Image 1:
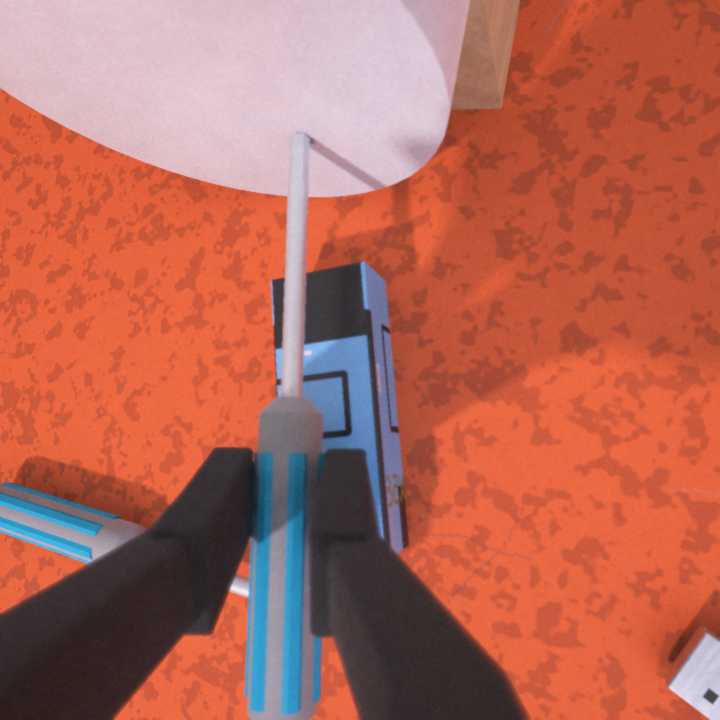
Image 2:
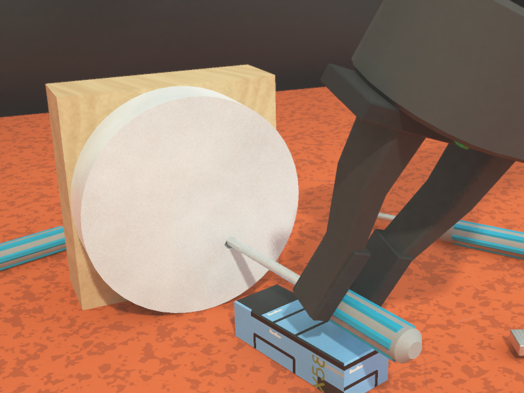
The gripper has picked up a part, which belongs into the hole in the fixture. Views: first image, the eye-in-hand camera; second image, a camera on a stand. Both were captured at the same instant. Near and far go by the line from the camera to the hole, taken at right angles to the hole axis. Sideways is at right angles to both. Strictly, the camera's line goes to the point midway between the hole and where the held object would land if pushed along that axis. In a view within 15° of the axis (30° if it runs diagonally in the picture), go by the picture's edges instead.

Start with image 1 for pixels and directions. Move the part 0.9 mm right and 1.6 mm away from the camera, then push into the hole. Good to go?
Not yet. Swing the part's rear end 9 degrees left and 6 degrees away from the camera, pivoting on its leading end. Twist it 19 degrees counterclockwise, as seen from its rear end. Then make that move, and push it straight in.
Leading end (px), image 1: (299, 137)
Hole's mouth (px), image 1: (304, 140)
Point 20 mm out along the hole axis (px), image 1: (284, 234)
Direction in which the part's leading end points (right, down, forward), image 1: [0.01, -0.99, 0.15]
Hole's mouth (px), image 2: (230, 244)
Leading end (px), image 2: (230, 240)
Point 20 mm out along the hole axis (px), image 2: (247, 262)
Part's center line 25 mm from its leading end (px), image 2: (263, 260)
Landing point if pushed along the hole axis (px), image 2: (229, 240)
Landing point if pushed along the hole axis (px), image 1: (300, 135)
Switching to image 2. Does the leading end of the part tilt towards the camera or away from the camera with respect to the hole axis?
Towards
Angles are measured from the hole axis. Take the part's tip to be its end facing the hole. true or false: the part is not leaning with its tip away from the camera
true
